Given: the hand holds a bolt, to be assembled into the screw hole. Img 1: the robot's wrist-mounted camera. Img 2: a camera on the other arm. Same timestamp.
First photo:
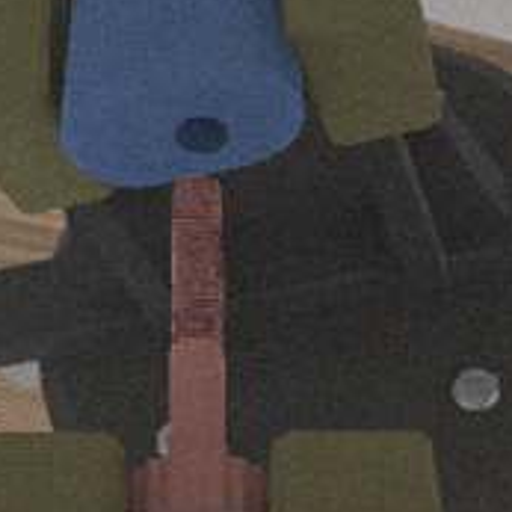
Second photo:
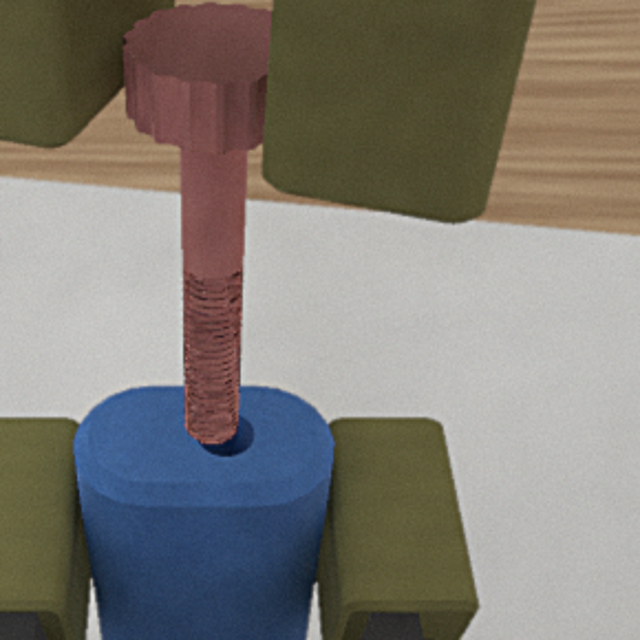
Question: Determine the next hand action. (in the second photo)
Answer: Shift the bolt 1 mm right and 2 mm farther from the camera. Then guide it straight in.
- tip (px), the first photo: (197, 190)
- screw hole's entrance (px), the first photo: (201, 135)
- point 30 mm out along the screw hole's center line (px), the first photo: (202, 470)
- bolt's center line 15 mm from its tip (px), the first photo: (197, 346)
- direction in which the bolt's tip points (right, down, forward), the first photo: [-0.02, -0.78, 0.62]
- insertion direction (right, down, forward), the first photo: [-0.02, -0.78, 0.62]
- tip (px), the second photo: (211, 424)
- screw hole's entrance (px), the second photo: (225, 433)
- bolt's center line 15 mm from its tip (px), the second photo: (212, 264)
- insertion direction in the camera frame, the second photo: [0.00, 0.76, 0.65]
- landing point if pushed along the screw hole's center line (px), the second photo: (211, 456)
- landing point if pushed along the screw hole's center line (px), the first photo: (197, 156)

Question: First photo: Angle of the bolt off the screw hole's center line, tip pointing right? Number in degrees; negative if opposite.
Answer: 0
